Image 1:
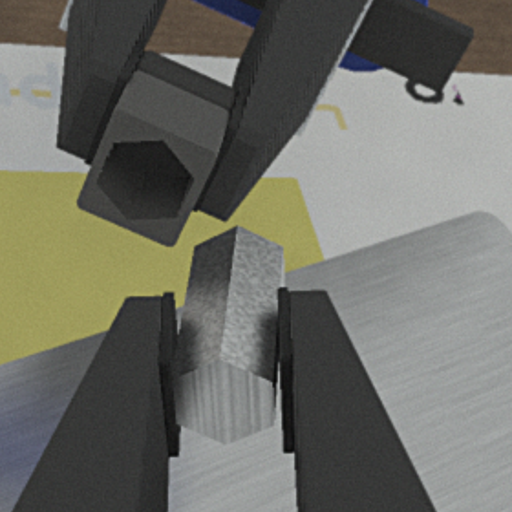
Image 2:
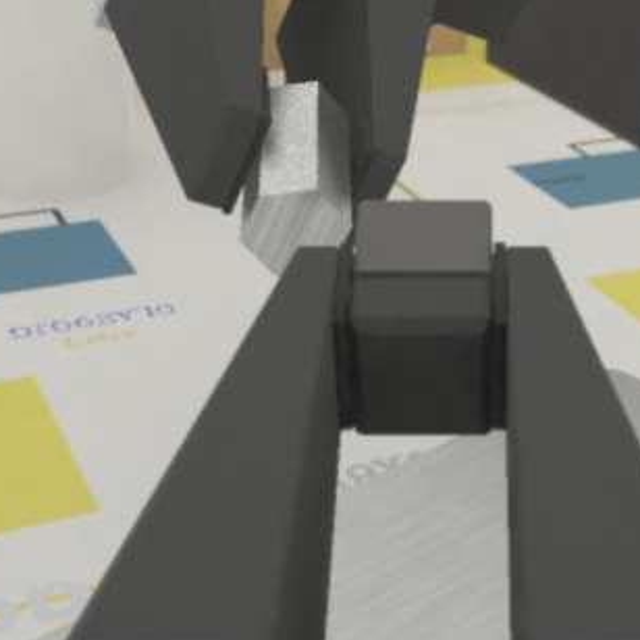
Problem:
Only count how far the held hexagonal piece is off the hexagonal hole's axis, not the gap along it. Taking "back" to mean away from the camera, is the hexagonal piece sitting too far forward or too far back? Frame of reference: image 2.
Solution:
too far back
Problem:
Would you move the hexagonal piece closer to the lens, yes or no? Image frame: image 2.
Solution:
Yes
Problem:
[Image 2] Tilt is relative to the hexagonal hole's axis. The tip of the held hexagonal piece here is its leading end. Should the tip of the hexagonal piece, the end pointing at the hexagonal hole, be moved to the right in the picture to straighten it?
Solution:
No
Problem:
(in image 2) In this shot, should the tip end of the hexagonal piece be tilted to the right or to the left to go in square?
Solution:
It should be tilted to the left.
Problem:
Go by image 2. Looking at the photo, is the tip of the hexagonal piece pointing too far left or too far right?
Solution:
It's pointing too far right.
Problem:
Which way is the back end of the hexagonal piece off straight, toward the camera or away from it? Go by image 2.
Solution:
Away from the camera, by 3°.
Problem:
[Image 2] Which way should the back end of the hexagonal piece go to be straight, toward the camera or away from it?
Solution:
Toward the camera, by 3°.
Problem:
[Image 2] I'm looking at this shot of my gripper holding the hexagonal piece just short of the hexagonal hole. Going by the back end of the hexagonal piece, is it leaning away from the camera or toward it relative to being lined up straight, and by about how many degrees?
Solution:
Away from the camera, 3°
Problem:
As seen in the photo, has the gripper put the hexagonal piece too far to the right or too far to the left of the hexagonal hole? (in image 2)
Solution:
It has put it too far to the left.
